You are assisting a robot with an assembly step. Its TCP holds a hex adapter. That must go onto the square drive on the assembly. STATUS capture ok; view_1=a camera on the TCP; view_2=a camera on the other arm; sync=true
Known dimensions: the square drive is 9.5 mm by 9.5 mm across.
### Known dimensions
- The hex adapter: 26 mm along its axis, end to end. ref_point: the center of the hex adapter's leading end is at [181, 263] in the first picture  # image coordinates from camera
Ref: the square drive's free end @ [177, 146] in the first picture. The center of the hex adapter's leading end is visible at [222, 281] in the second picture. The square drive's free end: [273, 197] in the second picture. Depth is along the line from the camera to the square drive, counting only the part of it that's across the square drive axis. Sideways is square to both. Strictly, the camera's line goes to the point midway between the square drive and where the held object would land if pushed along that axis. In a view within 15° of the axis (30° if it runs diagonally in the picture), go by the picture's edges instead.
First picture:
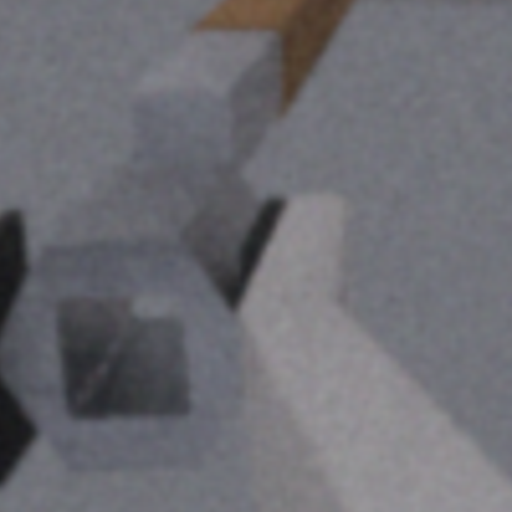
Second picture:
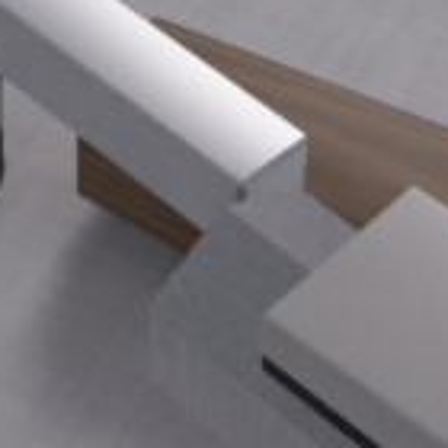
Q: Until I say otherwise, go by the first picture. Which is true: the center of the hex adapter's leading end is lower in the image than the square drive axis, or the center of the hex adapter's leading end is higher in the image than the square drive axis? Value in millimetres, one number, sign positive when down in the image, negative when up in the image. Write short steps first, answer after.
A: Leading end at [181, 263], square drive at [177, 146]
Gap along the axis ≈ 3.2 mm
Pushed straight on, it lands at [187, 253]
Its miss has a component of 107.6 px down in the image
Scale that way ≈ 10.63 px/mm
Offset = 107.6 / 10.63 = 10.1 mm
So: 10.1
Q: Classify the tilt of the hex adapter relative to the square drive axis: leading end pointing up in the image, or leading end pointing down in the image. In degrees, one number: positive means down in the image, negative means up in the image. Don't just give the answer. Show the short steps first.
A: Leading end at [181, 263]
20 mm back along its center line: [137, 334]
If it were straight, that would be at [137, 334]
The difference has a component of 0.0 px down in the image
At about 11.92 px/mm, that's 0.0 / 11.92 = 0.0 mm
Its back end leans asin(0.0 / 20) = 0° that way
So: 0
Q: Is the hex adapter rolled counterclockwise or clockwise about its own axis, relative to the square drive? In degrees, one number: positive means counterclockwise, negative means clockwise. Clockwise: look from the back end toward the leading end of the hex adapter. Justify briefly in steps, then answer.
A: Across its leading end, its midline runs from [73, 267] to [291, 258]
Matched to the square drive, that would run from [73, 259] to [292, 267]
So it's rolled about 5° counterclockwise
So: 5
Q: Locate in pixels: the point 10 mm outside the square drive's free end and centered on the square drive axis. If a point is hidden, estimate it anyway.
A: [156, 171]
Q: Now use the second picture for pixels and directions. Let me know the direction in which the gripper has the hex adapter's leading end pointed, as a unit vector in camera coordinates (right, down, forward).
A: [-0.73, -0.50, 0.46]
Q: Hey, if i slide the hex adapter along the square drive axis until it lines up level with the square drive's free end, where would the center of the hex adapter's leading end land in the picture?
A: [196, 261]
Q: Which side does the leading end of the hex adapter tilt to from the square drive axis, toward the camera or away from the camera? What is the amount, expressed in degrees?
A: 0°
